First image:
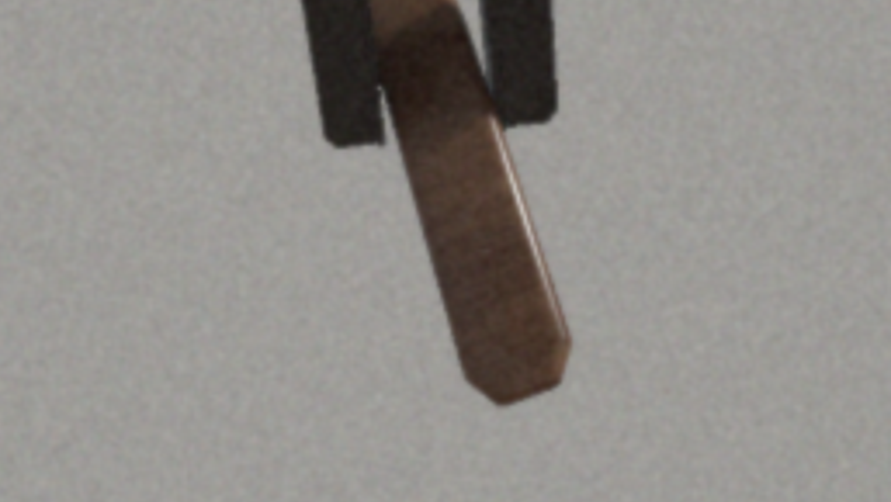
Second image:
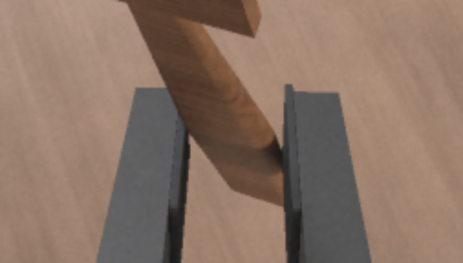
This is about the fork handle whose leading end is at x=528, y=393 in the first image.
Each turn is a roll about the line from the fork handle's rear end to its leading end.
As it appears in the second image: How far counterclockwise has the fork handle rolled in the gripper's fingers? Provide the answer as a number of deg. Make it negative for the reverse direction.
-17
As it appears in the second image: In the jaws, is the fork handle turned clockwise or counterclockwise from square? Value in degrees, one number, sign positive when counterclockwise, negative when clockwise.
-17
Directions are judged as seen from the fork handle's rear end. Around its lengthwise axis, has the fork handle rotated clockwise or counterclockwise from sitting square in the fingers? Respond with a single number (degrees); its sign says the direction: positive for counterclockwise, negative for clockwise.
-17
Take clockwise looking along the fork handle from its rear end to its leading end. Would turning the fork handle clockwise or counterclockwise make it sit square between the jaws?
Counterclockwise
